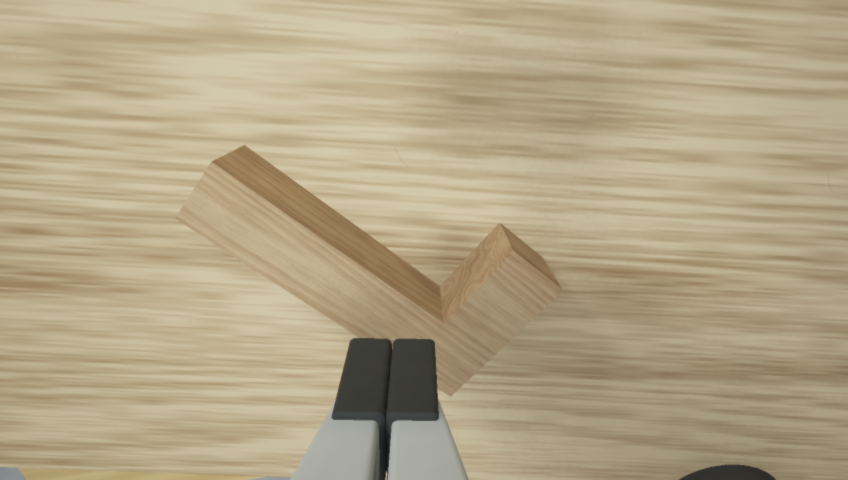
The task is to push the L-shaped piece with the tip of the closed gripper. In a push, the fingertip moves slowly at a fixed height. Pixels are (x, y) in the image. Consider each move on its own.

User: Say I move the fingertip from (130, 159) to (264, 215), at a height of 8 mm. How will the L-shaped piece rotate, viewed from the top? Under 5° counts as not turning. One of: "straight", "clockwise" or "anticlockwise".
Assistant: straight

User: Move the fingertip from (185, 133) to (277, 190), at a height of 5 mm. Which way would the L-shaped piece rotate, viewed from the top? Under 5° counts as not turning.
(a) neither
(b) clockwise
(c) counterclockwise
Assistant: a

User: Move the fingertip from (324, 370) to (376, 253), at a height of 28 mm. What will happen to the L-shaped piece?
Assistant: It slides, and turns clockwise by about 20° (seen from above).

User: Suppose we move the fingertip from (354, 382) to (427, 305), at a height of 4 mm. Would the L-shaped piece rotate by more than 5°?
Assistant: Yes.

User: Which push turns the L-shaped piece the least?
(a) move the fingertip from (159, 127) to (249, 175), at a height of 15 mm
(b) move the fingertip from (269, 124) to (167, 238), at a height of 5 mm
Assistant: (a)

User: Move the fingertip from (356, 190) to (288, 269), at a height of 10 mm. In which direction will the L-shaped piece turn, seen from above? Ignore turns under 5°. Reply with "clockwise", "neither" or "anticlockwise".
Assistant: anticlockwise

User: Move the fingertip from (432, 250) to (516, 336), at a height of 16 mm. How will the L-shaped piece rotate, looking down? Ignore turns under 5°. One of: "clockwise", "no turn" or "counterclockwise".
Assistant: clockwise

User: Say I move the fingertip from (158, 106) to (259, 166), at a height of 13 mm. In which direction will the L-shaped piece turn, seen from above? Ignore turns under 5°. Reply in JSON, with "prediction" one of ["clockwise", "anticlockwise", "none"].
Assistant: {"prediction": "none"}

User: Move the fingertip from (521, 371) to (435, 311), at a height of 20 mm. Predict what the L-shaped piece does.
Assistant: It slides along with almost no turn.

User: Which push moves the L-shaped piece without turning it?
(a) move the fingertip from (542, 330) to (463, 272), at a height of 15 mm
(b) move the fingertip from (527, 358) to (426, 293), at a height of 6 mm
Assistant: (b)

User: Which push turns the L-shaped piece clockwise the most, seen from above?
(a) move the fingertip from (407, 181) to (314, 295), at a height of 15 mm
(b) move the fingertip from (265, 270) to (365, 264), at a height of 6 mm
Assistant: (b)
